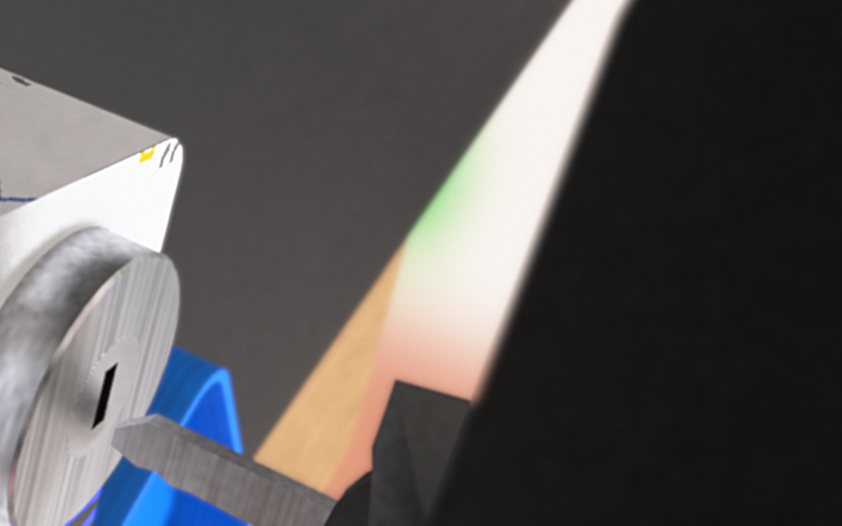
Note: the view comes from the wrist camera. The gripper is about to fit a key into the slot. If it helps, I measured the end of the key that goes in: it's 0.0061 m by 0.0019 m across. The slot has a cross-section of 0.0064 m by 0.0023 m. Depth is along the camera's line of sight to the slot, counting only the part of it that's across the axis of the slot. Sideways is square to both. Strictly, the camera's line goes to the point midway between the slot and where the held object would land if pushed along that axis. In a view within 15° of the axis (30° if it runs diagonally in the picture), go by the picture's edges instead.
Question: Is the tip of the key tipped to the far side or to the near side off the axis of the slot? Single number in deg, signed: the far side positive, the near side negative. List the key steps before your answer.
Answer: Tip at [117, 432]
10 mm back along its center line: [211, 477]
If it were straight, that would be at [211, 478]
The difference has a component of 0.1 px to the far side
At about 2.53 px/mm, that's 0.1 / 2.53 = 0.0 mm
Its tail end leans asin(0.0 / 10) = 0° that way
Answer: 0
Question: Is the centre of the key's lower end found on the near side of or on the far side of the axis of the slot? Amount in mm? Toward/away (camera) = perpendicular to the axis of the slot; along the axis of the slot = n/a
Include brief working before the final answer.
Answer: Tip at [117, 432], slot at [104, 396]
Gap along the axis ≈ 1.7 mm
Pushed straight in, it lands at [102, 424]
Its miss has a component of 11.4 px to the far side
Scale that way ≈ 3.58 px/mm
Offset = 11.4 / 3.58 = 3.2 mm
Answer: 3.2 mm to the far side
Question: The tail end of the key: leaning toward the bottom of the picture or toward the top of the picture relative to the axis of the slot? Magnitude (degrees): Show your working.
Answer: Tip at [117, 432]
10 mm back along its center line: [211, 477]
If it were straight, that would be at [211, 478]
The difference has a component of 0.5 px toward the top of the picture
At about 11.37 px/mm, that's 0.5 / 11.37 = 0.0 mm
Its tail end leans asin(0.0 / 10) = 0° that way
Answer: 0 degrees
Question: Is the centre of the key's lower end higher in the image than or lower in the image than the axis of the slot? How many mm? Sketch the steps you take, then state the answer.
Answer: Tip at [117, 432], slot at [104, 396]
Gap along the axis ≈ 1.7 mm
Pushed straight in, it lands at [102, 424]
Its miss has a component of 26.6 px toward the bottom of the picture
Scale that way ≈ 11.12 px/mm
Offset = 26.6 / 11.12 = 2.4 mm
Answer: 2.4 mm lower
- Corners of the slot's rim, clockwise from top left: [104, 371], [117, 361], [103, 419], [90, 430]
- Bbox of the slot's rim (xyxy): [90, 361, 117, 430]
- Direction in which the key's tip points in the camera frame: [-0.89, -0.35, 0.27]
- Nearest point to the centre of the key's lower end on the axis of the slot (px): [119, 403]
